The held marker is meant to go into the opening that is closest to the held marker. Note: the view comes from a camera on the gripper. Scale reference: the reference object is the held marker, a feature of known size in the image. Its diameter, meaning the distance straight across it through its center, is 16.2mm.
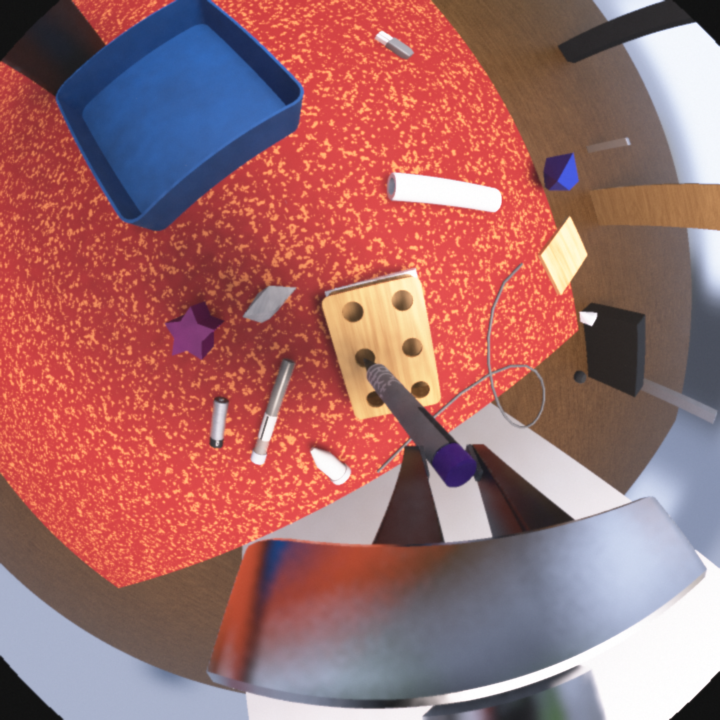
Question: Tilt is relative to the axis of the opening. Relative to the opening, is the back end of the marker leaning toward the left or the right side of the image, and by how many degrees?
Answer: Toward the right side, 19 degrees

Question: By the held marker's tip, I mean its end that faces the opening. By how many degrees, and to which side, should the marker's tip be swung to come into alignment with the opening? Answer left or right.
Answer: 19 degrees, right
